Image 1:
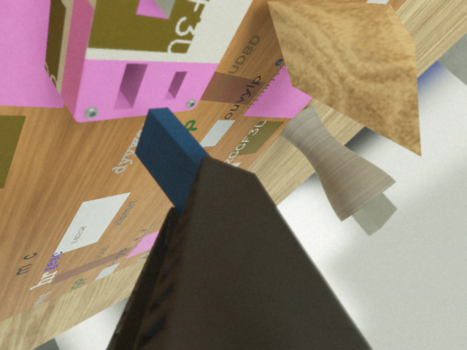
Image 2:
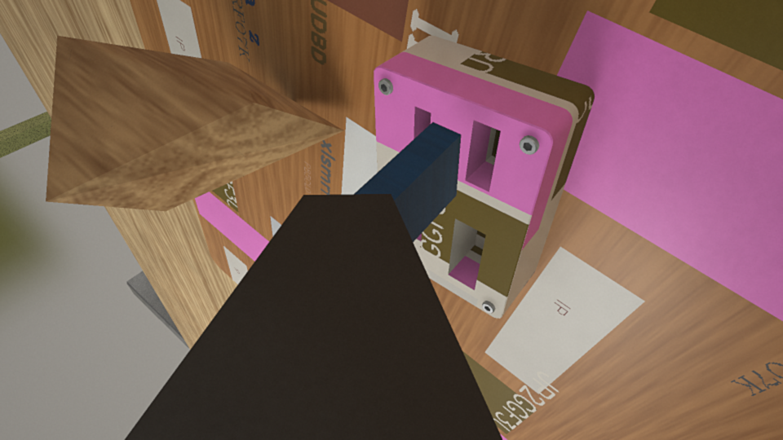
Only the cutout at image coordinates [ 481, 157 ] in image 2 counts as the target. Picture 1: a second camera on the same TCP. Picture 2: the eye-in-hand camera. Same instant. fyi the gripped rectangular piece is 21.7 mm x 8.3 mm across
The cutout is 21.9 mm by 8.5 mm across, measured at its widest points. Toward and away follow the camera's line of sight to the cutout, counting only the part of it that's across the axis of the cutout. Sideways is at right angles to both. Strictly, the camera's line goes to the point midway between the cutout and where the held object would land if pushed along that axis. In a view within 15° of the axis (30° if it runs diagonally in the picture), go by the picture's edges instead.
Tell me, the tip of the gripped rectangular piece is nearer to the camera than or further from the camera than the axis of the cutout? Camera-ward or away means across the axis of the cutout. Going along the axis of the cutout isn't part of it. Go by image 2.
nearer

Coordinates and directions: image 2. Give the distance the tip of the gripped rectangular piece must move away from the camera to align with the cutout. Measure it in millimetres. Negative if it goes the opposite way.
4.9

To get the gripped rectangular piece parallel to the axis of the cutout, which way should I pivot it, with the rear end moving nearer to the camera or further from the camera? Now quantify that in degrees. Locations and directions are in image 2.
nearer, 5°

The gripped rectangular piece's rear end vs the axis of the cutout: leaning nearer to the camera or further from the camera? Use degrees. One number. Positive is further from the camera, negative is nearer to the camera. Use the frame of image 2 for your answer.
5

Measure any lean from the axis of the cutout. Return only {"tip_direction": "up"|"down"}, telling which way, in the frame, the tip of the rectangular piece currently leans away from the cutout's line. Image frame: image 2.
{"tip_direction": "up"}

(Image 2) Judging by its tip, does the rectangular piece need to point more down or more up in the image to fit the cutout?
down

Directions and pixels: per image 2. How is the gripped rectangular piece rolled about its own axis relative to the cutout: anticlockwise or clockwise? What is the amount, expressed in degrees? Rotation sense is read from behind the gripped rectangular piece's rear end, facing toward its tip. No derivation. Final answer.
clockwise, 1°

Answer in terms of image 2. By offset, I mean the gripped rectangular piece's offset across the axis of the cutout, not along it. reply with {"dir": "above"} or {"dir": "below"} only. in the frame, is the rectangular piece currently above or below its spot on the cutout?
{"dir": "above"}

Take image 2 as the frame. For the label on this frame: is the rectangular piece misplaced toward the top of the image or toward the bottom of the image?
Top
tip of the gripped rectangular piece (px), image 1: [150, 130]
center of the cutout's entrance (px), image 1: [129, 87]
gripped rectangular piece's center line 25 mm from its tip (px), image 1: [187, 176]
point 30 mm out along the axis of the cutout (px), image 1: [170, 147]
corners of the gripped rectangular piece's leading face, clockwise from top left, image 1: [148, 108], [167, 107], [152, 149], [134, 153]
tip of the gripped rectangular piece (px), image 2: [445, 160]
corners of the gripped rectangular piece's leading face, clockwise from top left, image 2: [432, 121], [461, 134], [456, 195], [431, 182]
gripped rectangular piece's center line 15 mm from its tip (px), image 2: [410, 195]
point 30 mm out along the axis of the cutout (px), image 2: [419, 215]
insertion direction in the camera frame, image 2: [0.63, -0.56, 0.55]
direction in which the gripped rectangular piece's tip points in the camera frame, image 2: [0.62, -0.63, 0.47]
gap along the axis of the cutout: 15.7 mm
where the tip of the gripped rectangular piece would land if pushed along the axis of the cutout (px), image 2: [477, 133]
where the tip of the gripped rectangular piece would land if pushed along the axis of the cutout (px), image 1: [131, 102]

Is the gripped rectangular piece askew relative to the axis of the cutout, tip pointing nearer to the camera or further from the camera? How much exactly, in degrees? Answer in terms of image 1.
further, 5°

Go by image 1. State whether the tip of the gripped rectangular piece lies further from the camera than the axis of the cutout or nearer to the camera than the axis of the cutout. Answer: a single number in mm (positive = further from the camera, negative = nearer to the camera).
7.3
